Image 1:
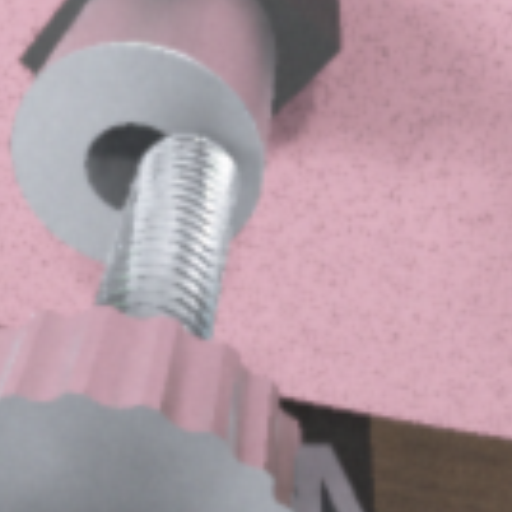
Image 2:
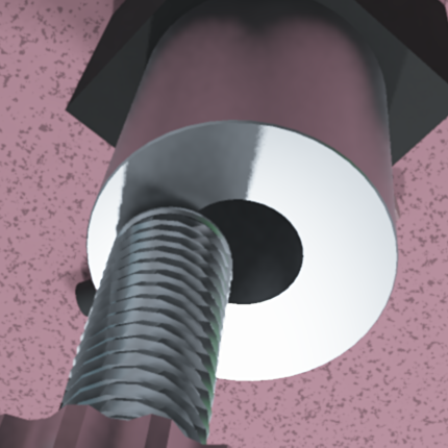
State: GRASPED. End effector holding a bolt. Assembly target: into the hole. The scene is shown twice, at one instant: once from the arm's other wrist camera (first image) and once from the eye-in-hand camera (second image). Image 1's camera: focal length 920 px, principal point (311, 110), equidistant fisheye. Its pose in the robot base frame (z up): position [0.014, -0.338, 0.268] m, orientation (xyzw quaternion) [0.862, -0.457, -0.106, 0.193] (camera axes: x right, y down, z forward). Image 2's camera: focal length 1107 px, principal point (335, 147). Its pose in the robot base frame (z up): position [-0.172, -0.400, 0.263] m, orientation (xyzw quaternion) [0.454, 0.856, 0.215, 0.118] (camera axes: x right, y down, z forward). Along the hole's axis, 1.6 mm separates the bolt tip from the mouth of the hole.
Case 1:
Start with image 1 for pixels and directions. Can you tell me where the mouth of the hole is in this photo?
(136, 170)

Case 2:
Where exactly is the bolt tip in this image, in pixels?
(189, 176)

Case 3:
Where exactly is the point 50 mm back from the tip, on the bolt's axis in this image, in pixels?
(145, 353)

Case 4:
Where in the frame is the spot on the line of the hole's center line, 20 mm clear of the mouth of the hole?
(117, 224)

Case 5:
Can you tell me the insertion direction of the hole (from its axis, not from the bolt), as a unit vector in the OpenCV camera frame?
[0.01, -0.43, 0.90]

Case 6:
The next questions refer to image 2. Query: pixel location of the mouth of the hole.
(240, 253)

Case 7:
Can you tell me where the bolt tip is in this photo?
(172, 257)

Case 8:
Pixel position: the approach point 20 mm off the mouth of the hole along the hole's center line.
(229, 329)

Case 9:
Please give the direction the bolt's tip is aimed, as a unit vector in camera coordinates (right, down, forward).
[-0.01, -0.43, 0.90]

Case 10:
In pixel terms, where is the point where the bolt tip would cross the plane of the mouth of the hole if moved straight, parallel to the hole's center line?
(174, 251)

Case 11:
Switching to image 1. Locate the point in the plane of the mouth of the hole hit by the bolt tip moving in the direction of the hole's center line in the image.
(190, 172)

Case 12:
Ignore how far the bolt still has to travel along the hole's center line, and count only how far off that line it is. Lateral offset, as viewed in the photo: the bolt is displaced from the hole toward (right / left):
Right

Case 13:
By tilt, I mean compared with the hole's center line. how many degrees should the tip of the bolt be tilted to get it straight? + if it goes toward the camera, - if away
-3°

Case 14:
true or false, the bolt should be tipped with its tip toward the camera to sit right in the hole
false

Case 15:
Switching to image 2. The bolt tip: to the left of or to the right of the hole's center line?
left

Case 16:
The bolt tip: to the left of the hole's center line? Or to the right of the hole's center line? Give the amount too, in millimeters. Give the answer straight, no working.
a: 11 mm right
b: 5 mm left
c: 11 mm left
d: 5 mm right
c
